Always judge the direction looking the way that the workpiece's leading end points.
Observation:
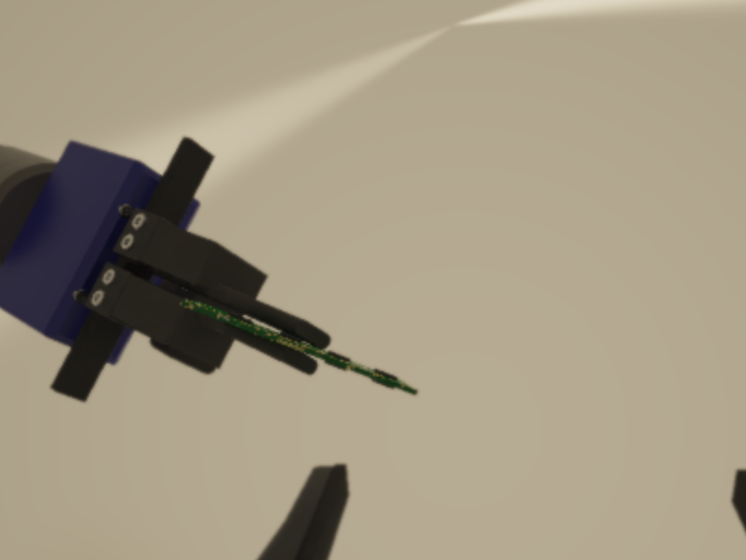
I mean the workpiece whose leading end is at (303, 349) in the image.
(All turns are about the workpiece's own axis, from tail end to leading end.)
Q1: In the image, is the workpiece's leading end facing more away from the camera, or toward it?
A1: Toward

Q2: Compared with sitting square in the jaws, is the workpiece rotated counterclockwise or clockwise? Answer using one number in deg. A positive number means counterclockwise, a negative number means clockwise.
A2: -6

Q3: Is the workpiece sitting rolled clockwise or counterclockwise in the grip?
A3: Clockwise
